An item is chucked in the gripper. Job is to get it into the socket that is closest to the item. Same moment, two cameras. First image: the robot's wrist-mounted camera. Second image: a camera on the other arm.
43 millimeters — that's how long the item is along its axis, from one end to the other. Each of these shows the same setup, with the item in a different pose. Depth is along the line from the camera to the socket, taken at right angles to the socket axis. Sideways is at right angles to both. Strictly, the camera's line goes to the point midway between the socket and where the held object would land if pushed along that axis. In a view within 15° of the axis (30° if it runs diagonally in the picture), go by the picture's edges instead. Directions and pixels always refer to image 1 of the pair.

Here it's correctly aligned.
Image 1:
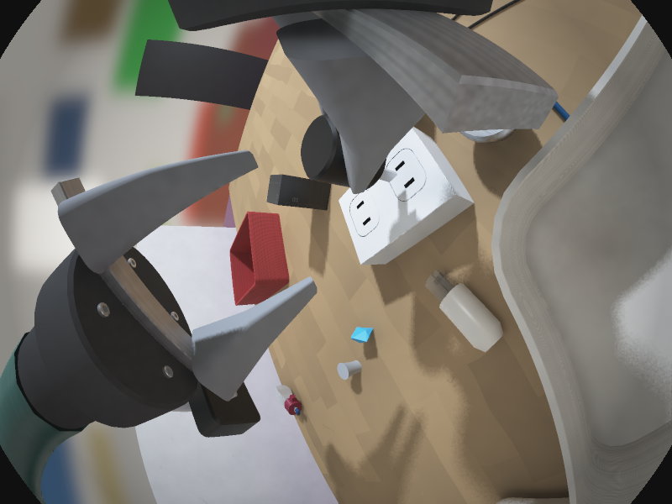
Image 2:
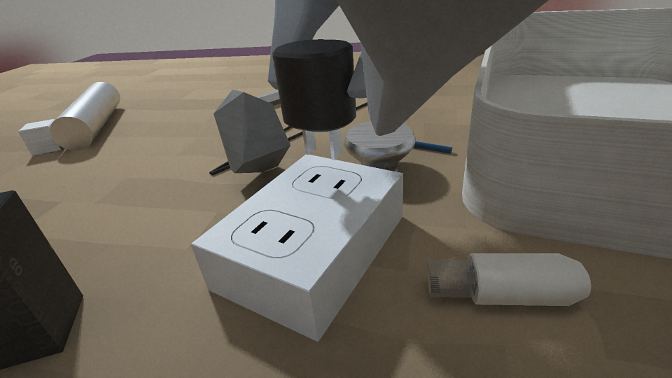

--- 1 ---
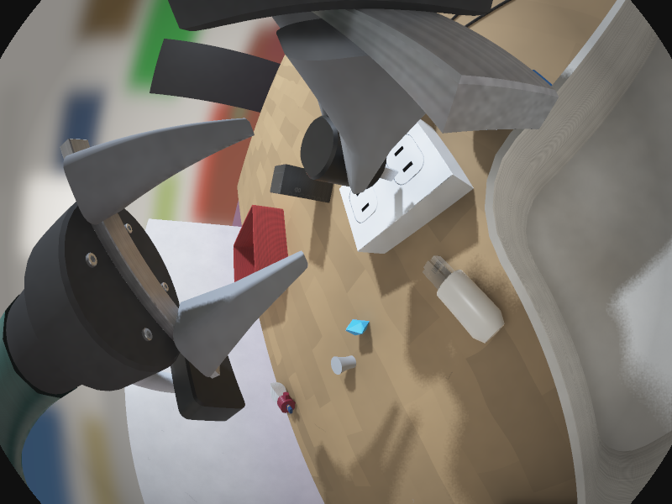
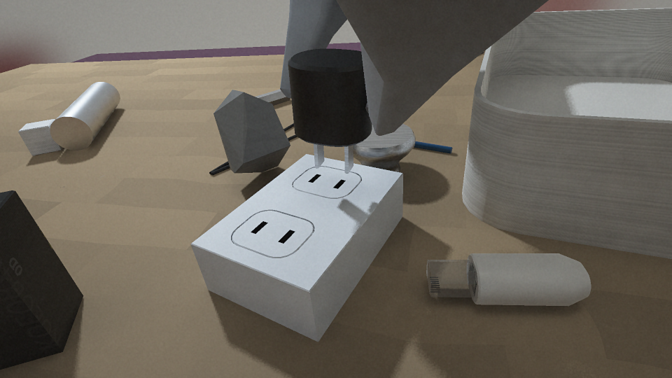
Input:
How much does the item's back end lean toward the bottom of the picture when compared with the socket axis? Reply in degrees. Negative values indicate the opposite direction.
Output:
2
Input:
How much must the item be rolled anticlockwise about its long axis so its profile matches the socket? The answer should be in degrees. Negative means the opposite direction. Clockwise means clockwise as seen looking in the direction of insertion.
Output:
-9
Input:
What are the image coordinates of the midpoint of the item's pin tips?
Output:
(388, 168)
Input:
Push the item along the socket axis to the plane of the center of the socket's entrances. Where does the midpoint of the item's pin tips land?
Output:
(402, 174)
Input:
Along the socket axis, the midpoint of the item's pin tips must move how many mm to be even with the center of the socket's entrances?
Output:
10.9 mm

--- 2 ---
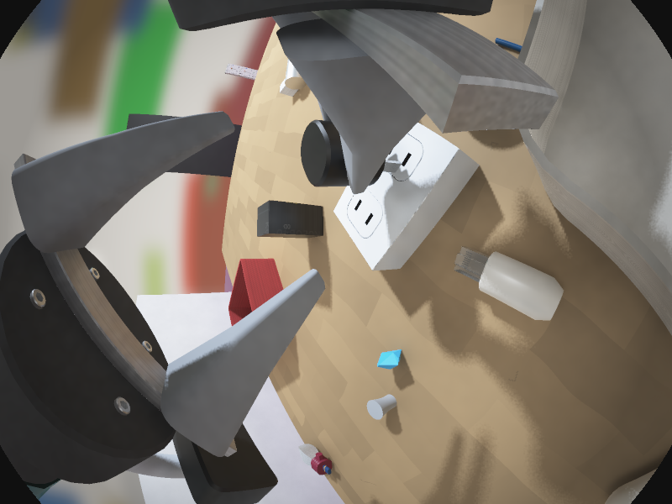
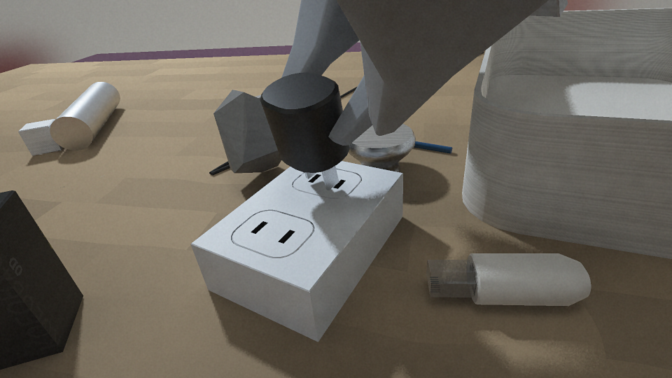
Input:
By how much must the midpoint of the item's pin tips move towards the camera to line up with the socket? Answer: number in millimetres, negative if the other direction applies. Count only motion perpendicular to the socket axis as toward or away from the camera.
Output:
0.6
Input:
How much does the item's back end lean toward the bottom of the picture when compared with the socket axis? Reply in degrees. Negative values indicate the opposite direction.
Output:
12
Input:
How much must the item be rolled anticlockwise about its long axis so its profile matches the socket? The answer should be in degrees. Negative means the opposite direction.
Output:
16
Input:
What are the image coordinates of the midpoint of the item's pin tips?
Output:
(392, 158)
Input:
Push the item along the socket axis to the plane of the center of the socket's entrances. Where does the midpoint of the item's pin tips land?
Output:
(395, 159)
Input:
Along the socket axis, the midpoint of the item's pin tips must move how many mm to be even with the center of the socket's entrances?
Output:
2.3 mm

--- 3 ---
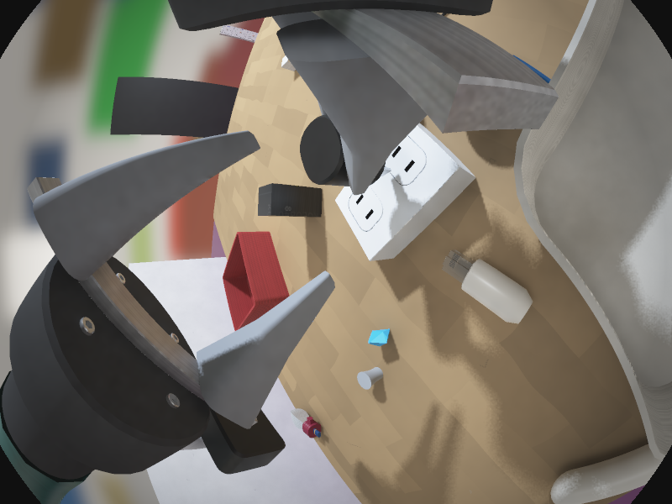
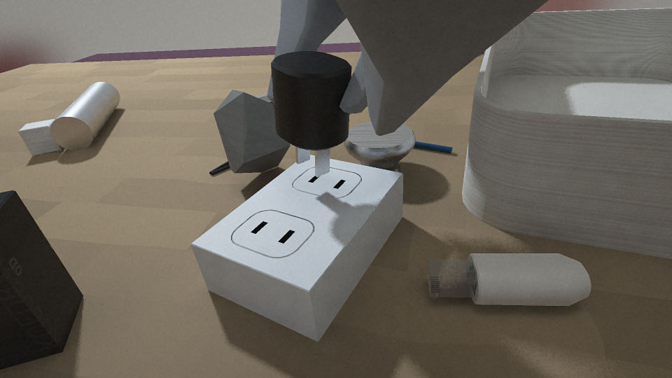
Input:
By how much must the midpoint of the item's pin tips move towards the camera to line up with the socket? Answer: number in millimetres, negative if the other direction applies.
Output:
4.3
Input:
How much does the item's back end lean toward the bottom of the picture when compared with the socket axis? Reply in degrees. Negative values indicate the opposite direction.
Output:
2
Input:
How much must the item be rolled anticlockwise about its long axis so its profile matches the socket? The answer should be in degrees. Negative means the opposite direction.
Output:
19
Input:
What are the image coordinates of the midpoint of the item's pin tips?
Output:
(382, 162)
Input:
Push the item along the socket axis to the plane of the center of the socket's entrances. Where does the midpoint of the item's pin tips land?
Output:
(393, 165)
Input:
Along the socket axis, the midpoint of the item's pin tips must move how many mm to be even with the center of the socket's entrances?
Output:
9.8 mm

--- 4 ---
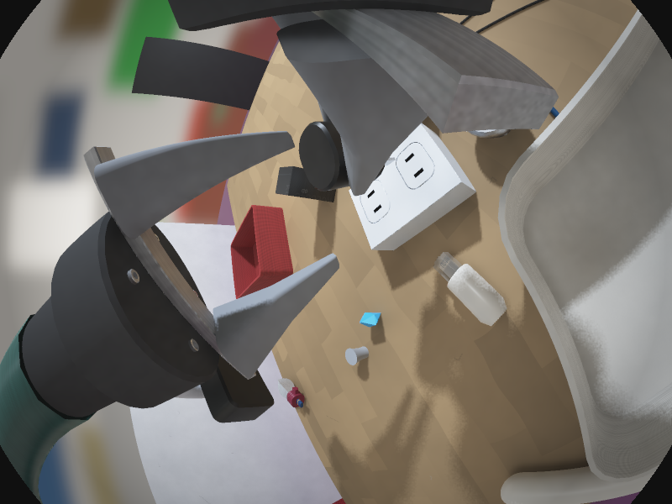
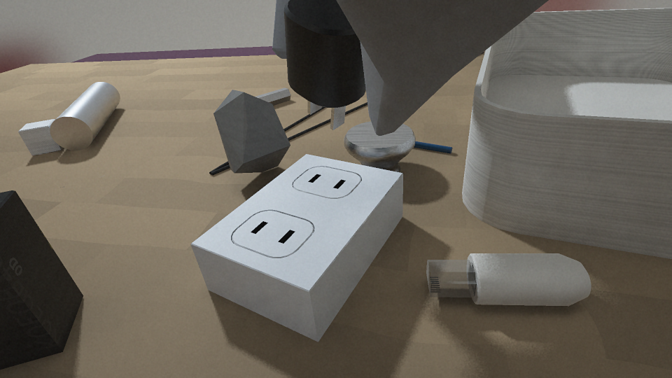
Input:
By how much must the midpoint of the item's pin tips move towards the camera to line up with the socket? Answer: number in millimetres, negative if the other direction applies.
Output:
-2.3
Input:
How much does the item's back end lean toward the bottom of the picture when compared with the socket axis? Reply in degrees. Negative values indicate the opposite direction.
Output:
18
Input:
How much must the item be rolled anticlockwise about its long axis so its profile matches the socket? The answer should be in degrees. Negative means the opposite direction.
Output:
14
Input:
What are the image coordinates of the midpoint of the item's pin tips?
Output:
(386, 150)
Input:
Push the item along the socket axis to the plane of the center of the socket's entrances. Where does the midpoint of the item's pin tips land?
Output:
(417, 165)
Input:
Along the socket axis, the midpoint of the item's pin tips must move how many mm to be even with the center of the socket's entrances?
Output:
28.6 mm
